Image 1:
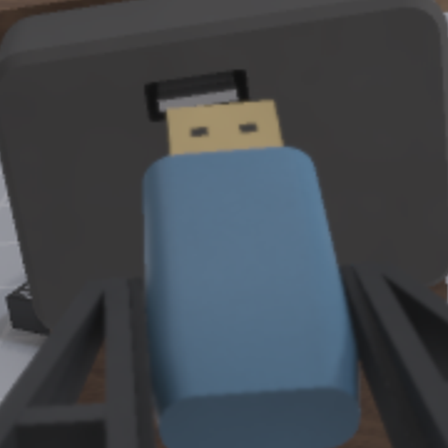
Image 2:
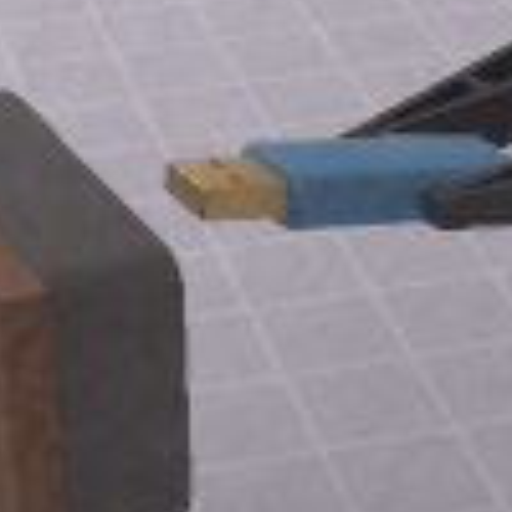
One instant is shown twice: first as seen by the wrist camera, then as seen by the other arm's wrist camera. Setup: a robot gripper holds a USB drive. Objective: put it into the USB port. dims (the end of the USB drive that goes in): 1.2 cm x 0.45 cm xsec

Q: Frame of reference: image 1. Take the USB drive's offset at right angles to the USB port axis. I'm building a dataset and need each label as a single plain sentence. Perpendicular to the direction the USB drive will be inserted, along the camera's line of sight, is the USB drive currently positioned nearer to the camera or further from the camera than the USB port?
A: It is positioned nearer to the camera.
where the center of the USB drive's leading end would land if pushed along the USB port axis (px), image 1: (215,85)
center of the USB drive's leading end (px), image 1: (221,120)
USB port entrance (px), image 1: (197,95)
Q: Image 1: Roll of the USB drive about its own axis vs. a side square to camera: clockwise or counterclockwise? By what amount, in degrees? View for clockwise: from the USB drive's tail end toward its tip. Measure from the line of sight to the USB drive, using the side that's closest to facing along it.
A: 4° clockwise
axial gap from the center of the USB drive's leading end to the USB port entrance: 12.6 mm
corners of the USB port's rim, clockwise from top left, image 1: (143,83), (245,68), (250,107), (149,123)
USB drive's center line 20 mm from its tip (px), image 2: (320,183)
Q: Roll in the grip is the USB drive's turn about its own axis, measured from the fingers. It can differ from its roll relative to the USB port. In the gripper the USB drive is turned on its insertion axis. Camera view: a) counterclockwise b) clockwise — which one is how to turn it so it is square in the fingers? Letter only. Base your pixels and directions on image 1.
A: b
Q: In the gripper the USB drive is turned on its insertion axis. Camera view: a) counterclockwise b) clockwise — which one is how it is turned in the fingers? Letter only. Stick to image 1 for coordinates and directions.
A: a
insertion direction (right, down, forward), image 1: [0.00, -0.43, 0.90]
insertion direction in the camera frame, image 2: [-0.91, 0.26, -0.34]
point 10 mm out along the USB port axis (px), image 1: (200,123)
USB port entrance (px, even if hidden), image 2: (102,227)
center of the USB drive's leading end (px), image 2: (184,190)
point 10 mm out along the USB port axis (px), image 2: (174,208)
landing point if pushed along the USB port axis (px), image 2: (94,212)
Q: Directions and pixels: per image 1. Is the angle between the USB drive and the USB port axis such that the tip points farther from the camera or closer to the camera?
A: closer
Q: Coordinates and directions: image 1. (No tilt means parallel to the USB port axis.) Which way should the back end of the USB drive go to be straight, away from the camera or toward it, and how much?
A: Toward the camera, 11 degrees.
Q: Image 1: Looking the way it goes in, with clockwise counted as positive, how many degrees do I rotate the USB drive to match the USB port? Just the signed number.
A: -4
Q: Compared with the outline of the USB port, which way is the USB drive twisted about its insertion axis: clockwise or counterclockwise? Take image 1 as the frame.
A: It's twisted clockwise.
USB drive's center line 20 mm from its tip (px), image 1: (234,224)
